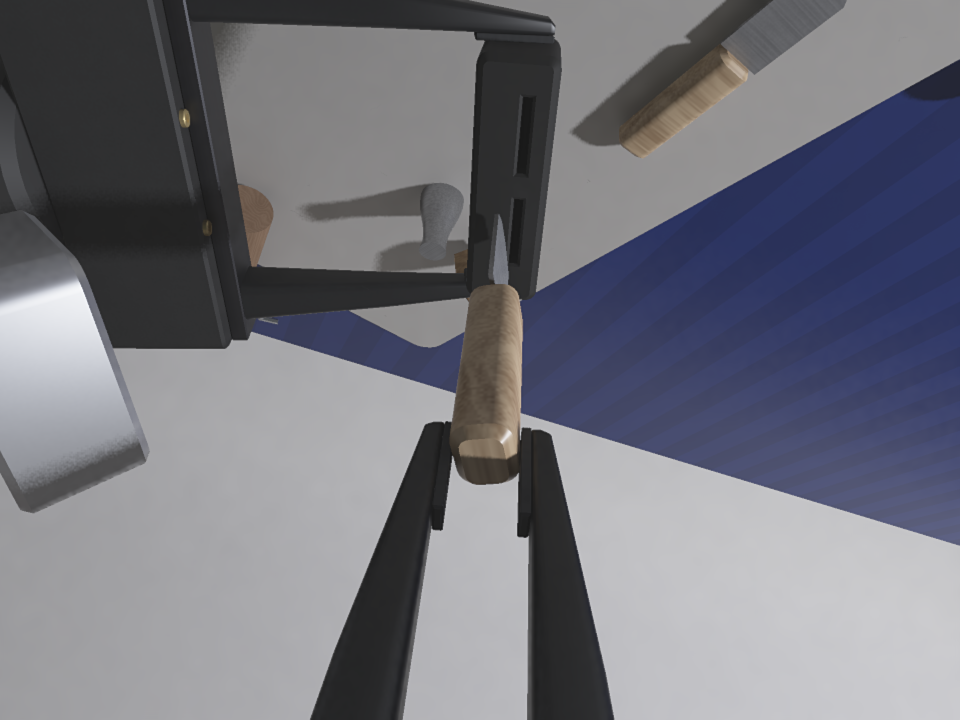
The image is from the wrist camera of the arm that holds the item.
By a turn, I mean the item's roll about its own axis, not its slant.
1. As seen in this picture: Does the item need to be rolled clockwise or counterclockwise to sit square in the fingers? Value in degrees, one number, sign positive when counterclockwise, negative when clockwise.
-12
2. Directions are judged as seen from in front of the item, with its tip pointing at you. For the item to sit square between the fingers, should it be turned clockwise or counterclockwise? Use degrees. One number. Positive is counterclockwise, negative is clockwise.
+12
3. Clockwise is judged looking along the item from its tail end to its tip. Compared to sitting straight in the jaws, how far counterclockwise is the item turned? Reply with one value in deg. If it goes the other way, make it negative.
+12
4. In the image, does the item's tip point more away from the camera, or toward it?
away
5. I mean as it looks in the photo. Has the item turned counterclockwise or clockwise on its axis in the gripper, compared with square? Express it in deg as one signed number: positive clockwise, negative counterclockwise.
-12
